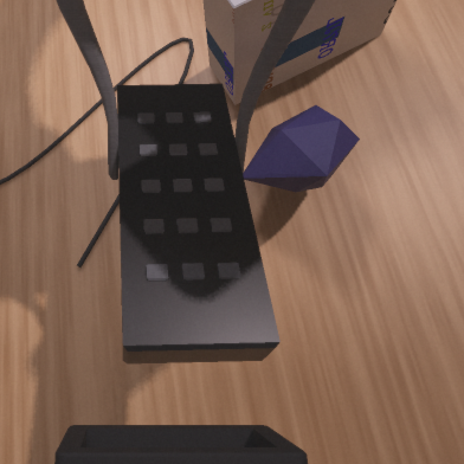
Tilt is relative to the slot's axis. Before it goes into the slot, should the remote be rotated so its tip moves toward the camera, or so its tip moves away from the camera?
It should be rotated so its tip moves away from the camera.
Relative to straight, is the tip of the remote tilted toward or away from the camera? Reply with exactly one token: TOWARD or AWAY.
TOWARD
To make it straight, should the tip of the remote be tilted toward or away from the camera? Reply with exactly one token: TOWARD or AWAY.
AWAY
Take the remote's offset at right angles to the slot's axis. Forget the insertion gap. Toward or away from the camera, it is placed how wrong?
Too far away from the camera
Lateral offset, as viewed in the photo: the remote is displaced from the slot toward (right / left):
Right
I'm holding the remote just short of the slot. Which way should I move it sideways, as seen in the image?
Left.
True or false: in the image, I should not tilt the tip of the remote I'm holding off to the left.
False
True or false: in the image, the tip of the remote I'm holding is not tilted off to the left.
True
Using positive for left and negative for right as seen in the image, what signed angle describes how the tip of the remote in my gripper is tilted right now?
-3°
